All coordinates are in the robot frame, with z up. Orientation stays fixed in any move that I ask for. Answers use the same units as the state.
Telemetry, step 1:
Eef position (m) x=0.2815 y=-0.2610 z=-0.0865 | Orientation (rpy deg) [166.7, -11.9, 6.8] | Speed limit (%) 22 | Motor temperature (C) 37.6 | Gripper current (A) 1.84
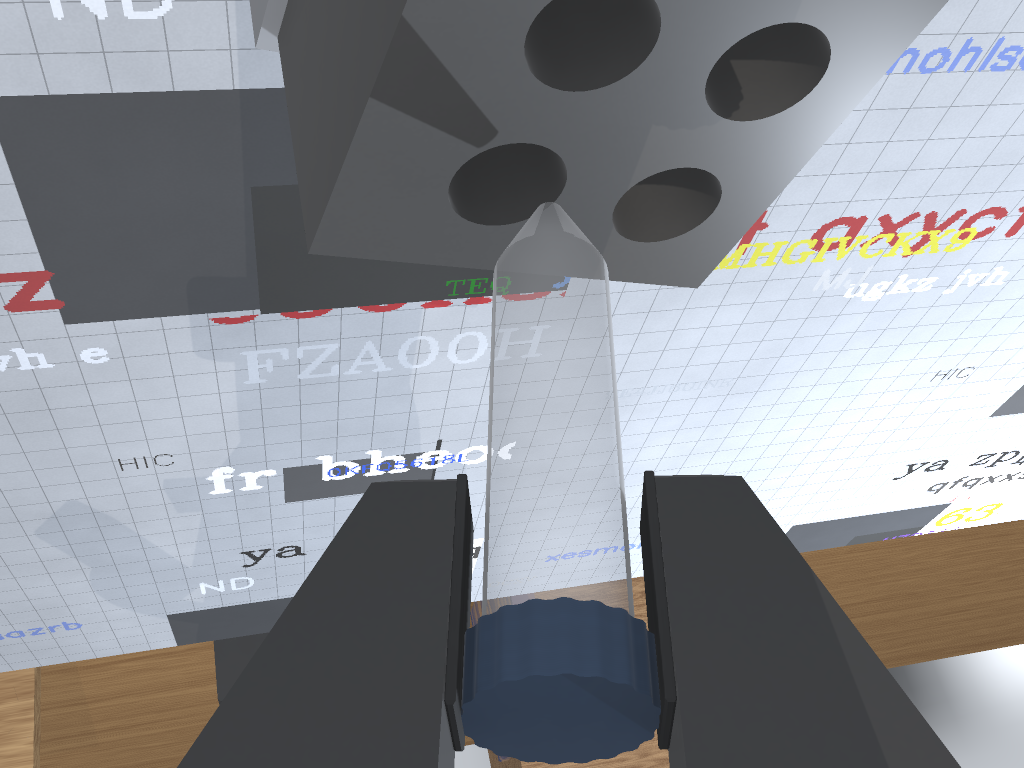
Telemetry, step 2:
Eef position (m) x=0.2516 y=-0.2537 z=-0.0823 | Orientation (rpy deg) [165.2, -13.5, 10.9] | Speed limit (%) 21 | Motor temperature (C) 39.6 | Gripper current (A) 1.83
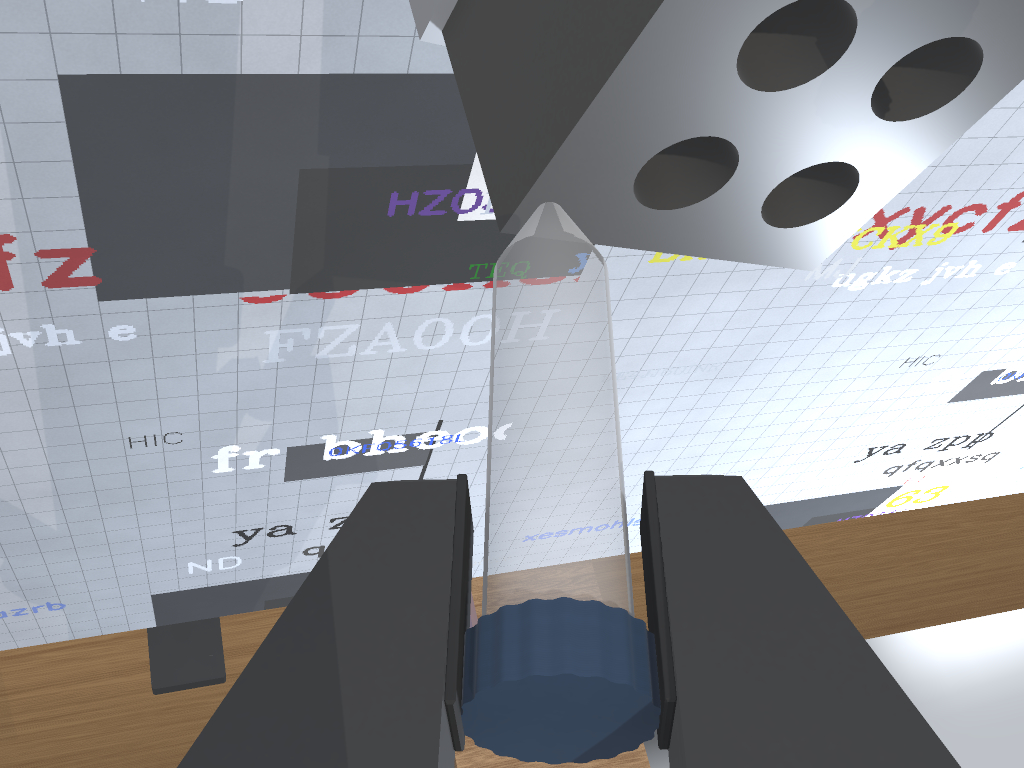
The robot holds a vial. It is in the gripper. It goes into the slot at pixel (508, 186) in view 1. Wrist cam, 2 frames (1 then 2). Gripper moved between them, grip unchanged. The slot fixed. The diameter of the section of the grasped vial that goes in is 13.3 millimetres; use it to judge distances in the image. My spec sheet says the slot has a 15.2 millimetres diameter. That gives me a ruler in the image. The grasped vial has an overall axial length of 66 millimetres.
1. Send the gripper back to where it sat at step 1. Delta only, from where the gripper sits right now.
x=0.0299 y=-0.0073 z=-0.0042
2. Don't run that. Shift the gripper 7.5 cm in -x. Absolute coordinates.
x=0.1766 y=-0.2537 z=-0.0823
